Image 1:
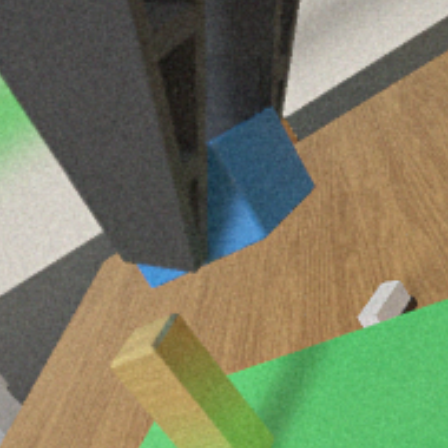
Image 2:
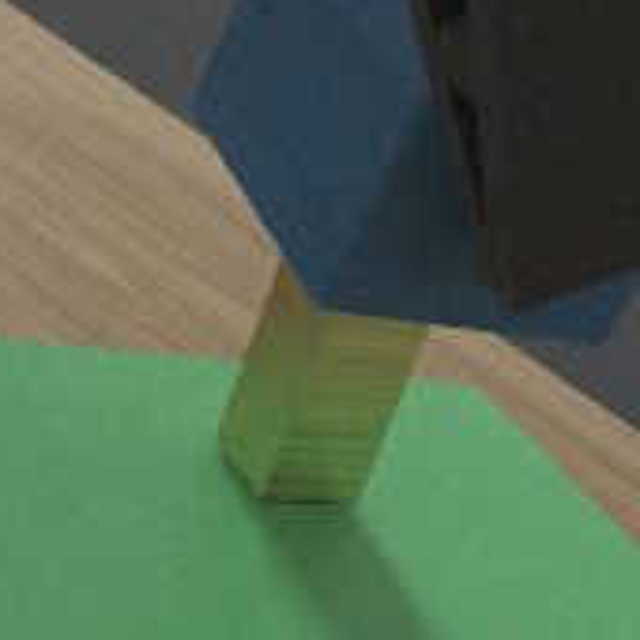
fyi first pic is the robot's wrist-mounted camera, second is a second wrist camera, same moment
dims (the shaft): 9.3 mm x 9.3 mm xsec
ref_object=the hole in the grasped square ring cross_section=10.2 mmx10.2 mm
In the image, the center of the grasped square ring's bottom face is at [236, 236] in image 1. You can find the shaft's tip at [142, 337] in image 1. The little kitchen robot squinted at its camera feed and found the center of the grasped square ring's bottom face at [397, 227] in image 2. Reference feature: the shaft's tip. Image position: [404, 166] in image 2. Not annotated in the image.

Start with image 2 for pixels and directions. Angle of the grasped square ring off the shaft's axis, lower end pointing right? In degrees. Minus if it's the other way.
-5
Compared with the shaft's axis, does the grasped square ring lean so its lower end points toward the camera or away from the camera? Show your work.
If it were straight, the grasped square ring would be seen about 73° from end-on
It's seen about 66° from end-on
Its back end leans 73 - 66 = 7° toward the camera, so its lower end points away from the camera
Answer: Away
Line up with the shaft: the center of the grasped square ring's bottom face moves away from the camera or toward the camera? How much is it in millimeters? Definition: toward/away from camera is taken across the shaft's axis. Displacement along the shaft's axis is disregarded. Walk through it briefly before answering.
Image 2: lower end at [397, 227], shaft at [404, 166]
Image 1: lower end at [236, 236], shaft at [142, 337]
Let g be the gap along the axis, d the offset away from image 2's camera, and s the offset to the right in image 2
s ≈ 1.1 mm
In image 2 it looks -4.0 mm out along the axis: 0.96 g + 0.26 d = -4.0
In image 1 it looks 21.7 mm across the axis (right is positive): -0.98 d - 0.18 s = 21.7
Solving: g = 1.9 mm, d = -22.3 mm
Answer: 22.3 mm away
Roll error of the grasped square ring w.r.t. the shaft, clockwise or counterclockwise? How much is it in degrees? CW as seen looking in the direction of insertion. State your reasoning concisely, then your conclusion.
Across its lower end, its midline runs from [244, 201] to [531, 250]
Matched to the shaft, that would run from [245, 202] to [530, 249]
So it's rolled about 1° clockwise
Answer: 1 degree clockwise
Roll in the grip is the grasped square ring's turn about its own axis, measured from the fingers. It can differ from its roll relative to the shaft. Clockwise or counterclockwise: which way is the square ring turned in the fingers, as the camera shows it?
counterclockwise
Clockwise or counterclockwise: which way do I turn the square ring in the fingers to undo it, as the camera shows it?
clockwise
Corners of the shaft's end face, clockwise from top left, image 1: [134, 329], [171, 314], [150, 345], [113, 360]
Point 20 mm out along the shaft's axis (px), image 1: [58, 232]
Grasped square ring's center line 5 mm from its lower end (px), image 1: [220, 210]
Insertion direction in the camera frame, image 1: [0.53, 0.76, 0.36]
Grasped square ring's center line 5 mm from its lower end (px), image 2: [428, 166]
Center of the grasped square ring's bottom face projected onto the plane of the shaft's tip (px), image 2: [387, 252]
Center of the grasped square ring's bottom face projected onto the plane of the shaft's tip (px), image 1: [242, 246]
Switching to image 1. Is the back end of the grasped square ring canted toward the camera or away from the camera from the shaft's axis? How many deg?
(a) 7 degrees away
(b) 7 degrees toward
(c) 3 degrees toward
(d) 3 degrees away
a
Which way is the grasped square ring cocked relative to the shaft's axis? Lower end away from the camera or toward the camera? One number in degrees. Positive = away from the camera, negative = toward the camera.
-7
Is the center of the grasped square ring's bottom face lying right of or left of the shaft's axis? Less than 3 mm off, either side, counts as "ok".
Right
